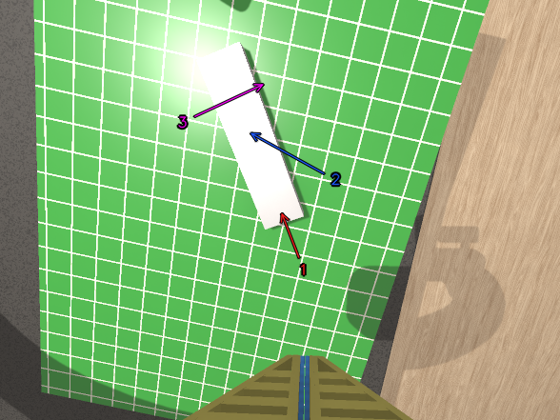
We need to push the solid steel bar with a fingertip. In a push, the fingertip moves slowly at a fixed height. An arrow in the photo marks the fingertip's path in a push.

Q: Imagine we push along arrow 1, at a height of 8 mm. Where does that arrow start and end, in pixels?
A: From [298, 257] to [282, 214]

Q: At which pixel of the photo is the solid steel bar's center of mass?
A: [254, 142]

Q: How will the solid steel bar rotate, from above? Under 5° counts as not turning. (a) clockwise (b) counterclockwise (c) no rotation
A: c
